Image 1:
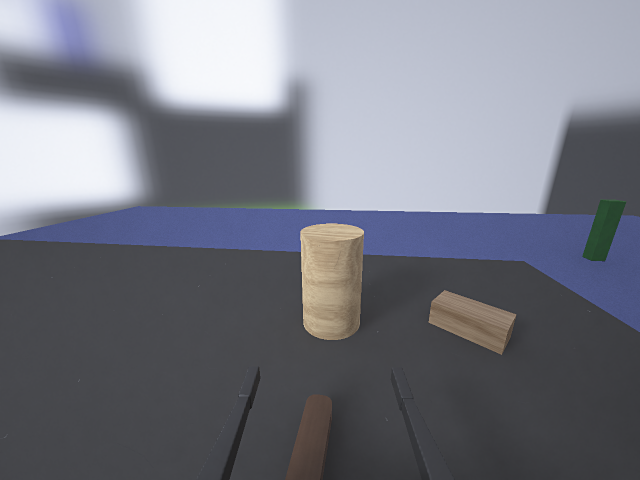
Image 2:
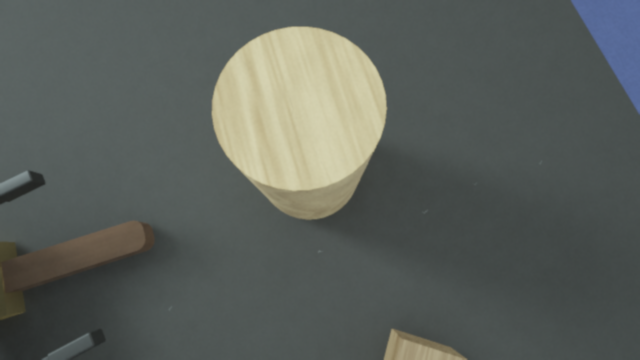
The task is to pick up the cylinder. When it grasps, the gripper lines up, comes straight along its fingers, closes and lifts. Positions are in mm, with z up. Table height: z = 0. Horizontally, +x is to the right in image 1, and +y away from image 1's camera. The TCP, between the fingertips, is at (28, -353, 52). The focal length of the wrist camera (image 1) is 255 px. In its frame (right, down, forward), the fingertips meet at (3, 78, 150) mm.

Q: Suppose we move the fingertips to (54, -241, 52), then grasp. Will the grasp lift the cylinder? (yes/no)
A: no

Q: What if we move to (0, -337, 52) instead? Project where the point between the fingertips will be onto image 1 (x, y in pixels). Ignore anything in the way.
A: (281, 353)

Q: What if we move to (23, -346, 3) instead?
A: (317, 422)

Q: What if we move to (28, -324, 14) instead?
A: (324, 381)

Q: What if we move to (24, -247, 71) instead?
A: (318, 269)

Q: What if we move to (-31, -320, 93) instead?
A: (234, 284)

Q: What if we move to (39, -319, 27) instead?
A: (339, 362)

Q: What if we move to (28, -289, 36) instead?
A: (323, 327)
